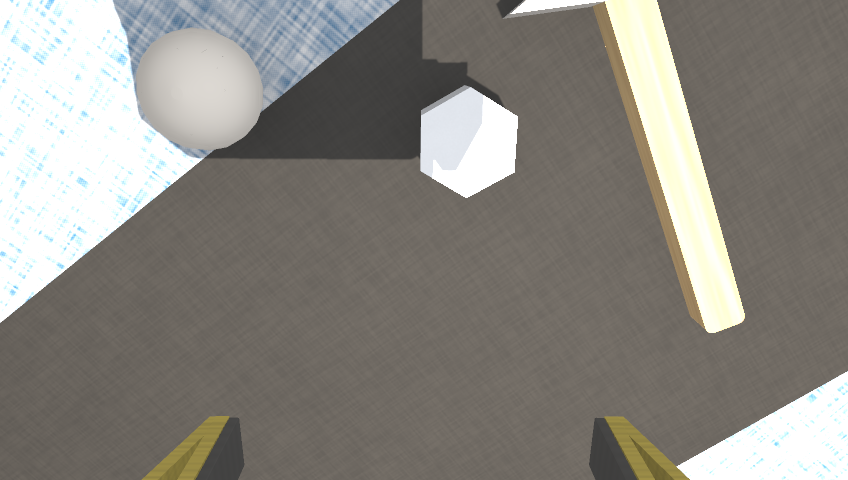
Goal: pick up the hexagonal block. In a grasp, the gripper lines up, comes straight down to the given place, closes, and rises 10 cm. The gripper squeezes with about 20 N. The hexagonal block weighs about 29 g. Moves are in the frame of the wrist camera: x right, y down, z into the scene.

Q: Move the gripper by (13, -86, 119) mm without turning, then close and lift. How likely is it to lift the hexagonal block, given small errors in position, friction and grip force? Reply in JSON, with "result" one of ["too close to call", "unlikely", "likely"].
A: {"result": "likely"}

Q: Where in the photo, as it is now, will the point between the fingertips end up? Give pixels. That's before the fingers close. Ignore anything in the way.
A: (453, 111)

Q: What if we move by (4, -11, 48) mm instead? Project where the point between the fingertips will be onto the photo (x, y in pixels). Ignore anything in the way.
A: (434, 330)

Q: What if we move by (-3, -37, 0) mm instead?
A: (399, 229)

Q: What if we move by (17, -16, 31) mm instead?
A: (493, 321)
